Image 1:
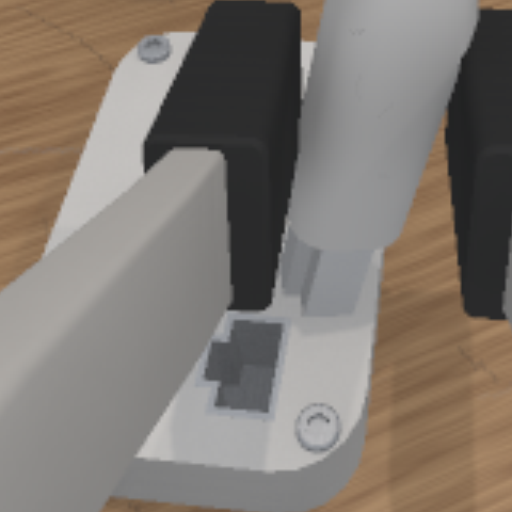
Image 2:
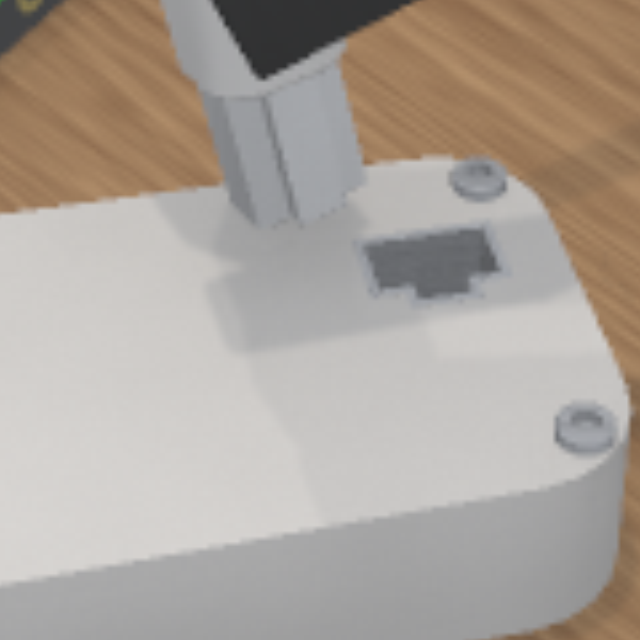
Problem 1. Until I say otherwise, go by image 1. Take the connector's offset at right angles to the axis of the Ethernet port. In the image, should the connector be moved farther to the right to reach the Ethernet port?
No
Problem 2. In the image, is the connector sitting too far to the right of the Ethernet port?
Yes
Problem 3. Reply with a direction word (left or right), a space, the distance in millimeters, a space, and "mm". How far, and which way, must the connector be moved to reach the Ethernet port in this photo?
left 11 mm
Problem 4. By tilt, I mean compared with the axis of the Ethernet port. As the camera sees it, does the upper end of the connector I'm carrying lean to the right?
Yes
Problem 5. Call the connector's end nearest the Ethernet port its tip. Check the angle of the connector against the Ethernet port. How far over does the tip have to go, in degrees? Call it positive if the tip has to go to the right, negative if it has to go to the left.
+12°
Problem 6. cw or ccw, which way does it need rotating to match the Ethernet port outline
cw
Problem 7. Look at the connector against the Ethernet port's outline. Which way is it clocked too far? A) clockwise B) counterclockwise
B
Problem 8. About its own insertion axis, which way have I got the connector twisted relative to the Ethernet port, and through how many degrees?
Counterclockwise, through 16 degrees.
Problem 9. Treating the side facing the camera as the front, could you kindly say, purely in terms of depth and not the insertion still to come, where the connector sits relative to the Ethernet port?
Behind it
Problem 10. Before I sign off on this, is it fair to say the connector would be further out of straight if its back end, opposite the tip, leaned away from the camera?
Yes
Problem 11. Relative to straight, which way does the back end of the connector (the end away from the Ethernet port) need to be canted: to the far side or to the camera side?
Camera side
